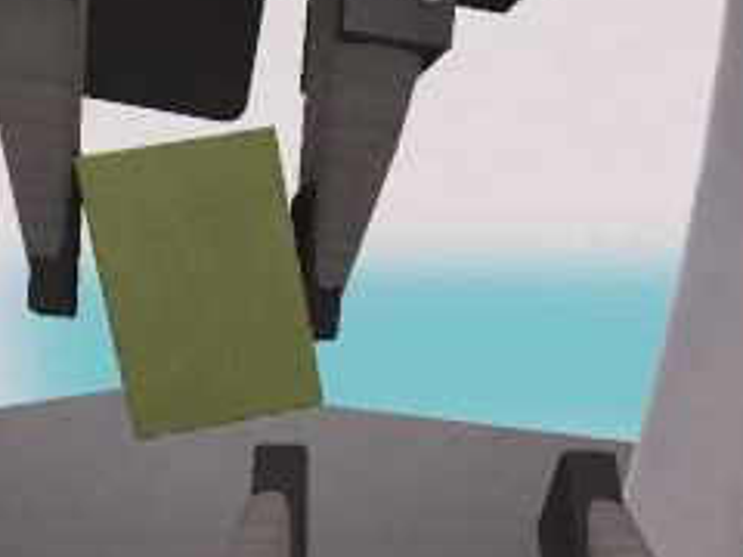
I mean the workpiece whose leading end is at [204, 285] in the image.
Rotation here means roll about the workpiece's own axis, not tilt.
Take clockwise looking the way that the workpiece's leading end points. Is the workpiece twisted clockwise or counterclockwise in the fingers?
Clockwise
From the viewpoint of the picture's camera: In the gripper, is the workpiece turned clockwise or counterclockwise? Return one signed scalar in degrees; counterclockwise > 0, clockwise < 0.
16
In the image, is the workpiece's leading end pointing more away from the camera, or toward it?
Toward
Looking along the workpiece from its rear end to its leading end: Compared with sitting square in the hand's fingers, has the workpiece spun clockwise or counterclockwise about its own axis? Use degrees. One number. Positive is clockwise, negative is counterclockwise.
16
